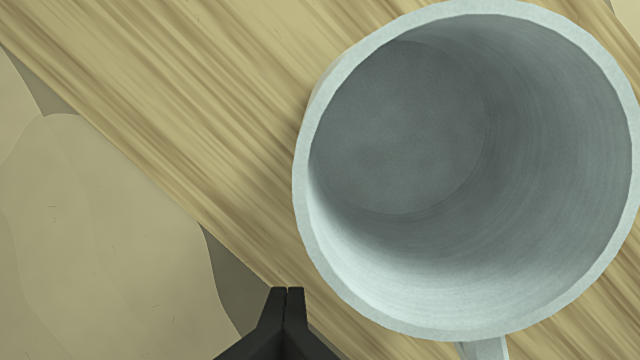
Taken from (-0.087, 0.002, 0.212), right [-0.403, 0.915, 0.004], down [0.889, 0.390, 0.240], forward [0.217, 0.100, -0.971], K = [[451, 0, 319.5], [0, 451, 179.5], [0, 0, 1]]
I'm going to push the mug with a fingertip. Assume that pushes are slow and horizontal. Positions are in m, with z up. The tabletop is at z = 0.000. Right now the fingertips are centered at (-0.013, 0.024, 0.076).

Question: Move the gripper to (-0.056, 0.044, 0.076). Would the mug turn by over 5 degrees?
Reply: No.

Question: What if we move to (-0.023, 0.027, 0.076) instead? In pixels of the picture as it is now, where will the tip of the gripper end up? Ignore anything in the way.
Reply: (308, 283)

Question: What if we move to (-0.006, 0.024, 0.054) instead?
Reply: (284, 291)

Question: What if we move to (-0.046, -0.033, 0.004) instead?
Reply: (212, 121)
